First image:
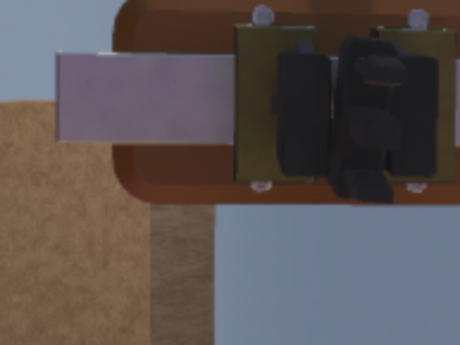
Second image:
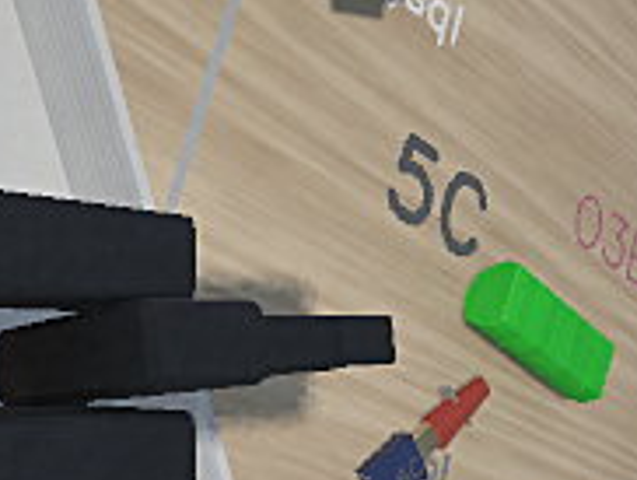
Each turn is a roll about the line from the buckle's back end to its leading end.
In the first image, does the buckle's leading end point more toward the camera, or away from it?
Toward
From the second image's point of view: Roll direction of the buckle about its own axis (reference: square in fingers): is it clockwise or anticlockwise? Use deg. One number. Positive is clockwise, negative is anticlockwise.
-6
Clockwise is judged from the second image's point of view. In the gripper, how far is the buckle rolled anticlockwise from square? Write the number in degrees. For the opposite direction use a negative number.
6
